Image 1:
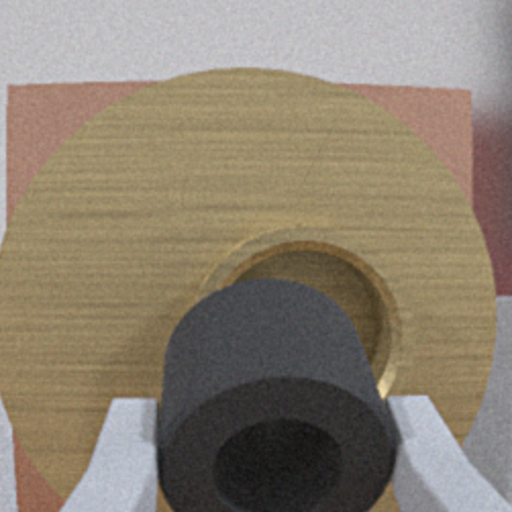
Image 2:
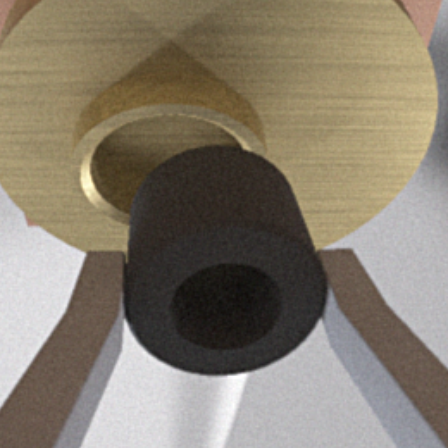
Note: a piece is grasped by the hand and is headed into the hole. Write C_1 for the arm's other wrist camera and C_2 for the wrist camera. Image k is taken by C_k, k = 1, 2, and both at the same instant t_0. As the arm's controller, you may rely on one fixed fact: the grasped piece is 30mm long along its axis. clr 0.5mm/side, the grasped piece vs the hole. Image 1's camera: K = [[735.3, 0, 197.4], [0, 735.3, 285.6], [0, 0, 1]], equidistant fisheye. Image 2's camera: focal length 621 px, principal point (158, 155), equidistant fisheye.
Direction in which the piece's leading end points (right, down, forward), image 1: [0.00, -0.43, 0.90]
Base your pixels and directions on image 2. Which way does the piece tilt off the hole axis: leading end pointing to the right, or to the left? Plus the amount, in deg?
1° left
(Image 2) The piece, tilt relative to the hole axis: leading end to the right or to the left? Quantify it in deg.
1° left
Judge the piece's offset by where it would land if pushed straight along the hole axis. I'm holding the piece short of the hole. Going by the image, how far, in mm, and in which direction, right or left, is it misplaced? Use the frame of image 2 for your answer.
10.0 mm, right
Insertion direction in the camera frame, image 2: [0.00, -0.73, 0.69]
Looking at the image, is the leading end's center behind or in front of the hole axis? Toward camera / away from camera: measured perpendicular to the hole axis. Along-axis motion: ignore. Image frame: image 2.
In front
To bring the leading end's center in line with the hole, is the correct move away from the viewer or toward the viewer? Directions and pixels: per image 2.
Away
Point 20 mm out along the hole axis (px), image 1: (319, 360)
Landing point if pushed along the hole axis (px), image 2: (210, 172)
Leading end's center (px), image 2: (214, 222)
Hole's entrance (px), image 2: (169, 179)
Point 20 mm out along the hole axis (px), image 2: (170, 247)
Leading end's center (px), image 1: (263, 369)
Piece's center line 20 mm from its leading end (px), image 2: (222, 275)
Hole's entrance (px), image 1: (304, 342)
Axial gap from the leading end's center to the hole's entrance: 0.0150 m
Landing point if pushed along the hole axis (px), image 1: (257, 355)
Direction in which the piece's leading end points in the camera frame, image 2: [0.00, -0.43, 0.90]
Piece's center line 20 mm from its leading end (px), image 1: (272, 432)
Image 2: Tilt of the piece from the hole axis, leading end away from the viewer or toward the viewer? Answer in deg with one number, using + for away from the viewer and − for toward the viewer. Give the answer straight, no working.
21
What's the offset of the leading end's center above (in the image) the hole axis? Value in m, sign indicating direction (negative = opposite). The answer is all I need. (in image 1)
-0.0026
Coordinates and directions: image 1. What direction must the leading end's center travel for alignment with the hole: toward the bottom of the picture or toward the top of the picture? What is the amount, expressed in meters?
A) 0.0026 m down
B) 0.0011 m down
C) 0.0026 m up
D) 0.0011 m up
C
